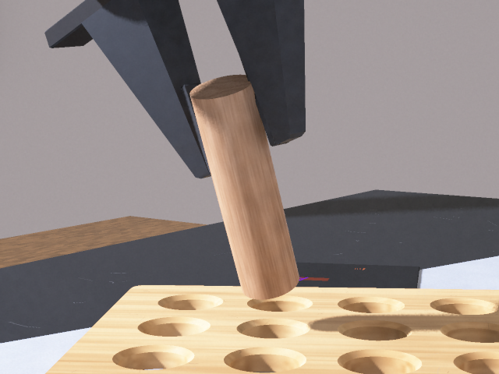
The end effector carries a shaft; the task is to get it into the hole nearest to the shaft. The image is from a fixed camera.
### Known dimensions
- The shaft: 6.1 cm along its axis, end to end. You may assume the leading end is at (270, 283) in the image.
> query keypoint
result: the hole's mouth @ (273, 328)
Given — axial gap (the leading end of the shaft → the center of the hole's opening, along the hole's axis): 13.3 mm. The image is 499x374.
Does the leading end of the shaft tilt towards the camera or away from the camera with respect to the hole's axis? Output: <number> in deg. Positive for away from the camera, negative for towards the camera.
+18
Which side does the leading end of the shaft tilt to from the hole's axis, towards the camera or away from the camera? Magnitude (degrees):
Away, 18°
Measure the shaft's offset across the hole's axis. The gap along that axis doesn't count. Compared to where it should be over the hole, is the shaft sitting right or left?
left
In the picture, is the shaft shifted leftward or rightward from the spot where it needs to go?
It's shifted leftward.
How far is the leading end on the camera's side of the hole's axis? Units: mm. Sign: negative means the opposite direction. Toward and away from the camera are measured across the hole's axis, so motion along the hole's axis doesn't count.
-1
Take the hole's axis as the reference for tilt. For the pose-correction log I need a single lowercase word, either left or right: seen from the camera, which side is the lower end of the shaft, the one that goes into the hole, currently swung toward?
right
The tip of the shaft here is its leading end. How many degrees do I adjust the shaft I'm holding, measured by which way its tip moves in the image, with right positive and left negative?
-12°
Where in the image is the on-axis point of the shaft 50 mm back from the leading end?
(231, 126)
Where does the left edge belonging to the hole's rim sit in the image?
(241, 328)
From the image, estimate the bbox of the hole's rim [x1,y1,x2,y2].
[241, 319, 304, 337]
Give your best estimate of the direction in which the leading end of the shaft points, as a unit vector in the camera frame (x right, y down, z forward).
[0.22, 0.88, 0.41]
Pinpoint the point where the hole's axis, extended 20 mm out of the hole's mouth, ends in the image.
(272, 260)
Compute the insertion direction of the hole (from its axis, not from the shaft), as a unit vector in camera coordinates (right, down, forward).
[0.01, 0.99, 0.12]
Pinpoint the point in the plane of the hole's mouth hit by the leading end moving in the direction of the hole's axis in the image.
(270, 327)
